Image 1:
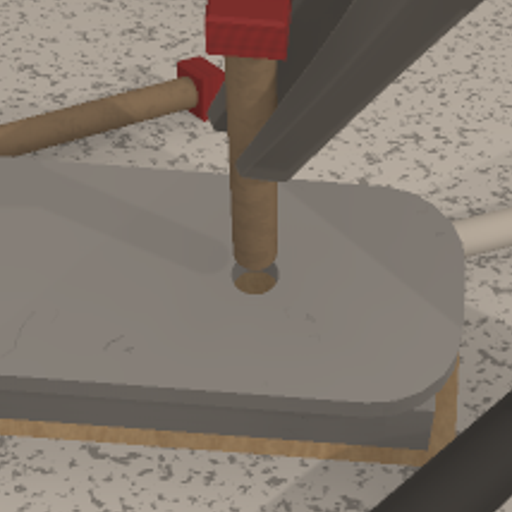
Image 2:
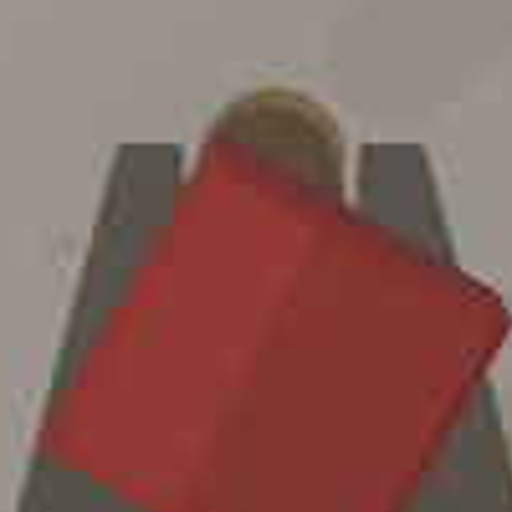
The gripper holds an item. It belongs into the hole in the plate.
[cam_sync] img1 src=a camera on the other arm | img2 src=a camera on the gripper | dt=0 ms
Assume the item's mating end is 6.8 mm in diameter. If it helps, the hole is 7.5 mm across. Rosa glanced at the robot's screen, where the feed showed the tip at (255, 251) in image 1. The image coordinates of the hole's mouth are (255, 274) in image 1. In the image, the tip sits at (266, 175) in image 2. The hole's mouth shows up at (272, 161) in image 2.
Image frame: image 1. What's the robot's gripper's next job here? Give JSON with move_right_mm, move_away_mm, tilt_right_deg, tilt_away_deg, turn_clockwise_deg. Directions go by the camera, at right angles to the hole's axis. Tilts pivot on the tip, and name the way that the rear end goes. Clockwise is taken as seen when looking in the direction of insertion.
{"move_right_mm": -0.1, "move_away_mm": 0.3, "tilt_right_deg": 0, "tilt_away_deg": -1, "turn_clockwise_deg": 0}
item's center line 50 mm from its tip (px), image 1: (249, 20)
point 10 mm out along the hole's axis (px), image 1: (253, 237)
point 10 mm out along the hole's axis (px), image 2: (273, 181)
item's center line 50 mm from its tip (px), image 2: (275, 356)
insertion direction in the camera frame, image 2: [0.00, 0.02, 1.00]
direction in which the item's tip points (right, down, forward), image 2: [-0.01, 0.01, 1.00]
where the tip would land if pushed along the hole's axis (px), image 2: (267, 161)
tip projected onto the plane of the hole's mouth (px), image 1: (255, 275)
